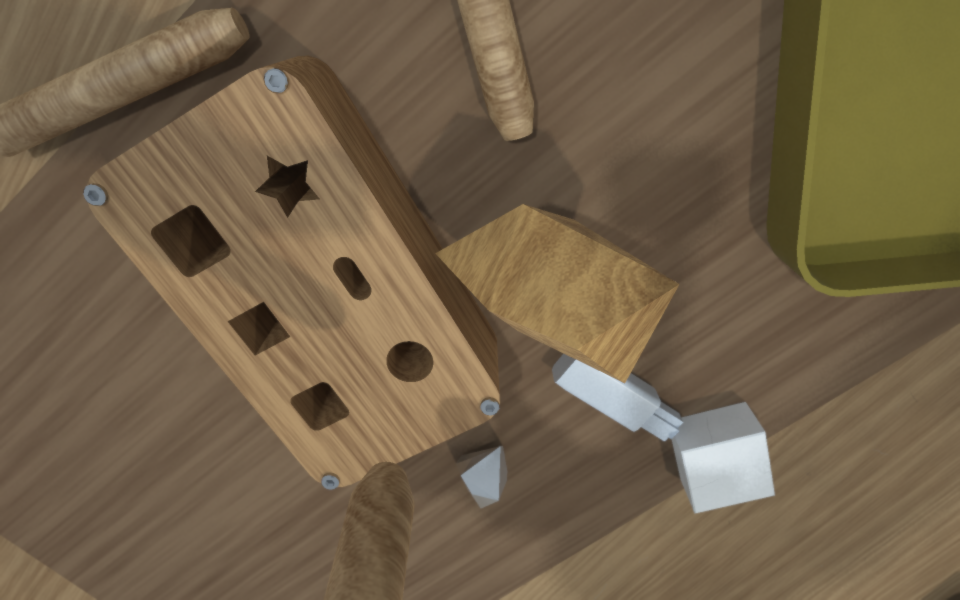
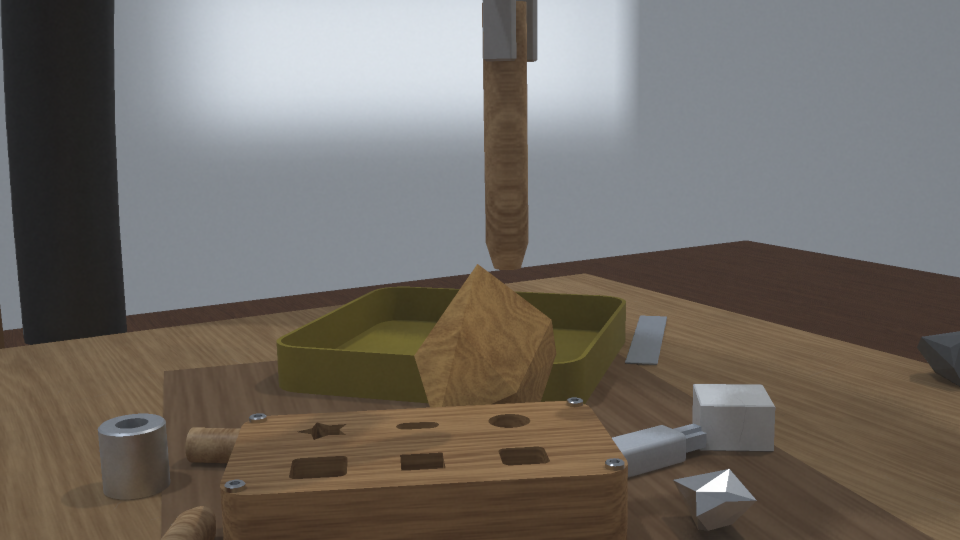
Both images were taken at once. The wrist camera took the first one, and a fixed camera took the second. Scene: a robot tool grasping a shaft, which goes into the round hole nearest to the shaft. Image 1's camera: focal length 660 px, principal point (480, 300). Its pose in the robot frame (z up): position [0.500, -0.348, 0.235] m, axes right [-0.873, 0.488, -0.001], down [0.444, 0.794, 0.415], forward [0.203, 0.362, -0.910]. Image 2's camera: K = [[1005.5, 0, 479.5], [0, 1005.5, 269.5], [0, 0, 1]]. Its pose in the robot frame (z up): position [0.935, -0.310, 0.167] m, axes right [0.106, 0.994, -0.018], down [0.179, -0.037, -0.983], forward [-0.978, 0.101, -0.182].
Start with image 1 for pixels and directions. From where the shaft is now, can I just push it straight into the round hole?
Yes. It's lined up and straight, so slide it straight in.

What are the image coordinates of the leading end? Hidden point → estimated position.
(387, 477)

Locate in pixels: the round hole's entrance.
(409, 362)

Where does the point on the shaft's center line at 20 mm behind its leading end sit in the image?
(375, 535)

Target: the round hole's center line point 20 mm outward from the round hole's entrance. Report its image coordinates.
(403, 394)

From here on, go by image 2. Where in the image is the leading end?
(507, 267)

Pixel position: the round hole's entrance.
(509, 420)

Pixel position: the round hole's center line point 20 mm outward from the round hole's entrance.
(508, 369)

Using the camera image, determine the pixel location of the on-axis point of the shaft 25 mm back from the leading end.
(506, 199)

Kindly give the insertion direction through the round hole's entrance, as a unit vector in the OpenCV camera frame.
[0.02, 0.98, 0.18]

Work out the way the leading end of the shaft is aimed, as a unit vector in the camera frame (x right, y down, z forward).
[0.02, 0.98, 0.18]

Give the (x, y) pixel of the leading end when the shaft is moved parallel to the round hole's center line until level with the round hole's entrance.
(509, 420)

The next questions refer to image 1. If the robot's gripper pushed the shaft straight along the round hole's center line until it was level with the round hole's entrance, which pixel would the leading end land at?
(409, 362)
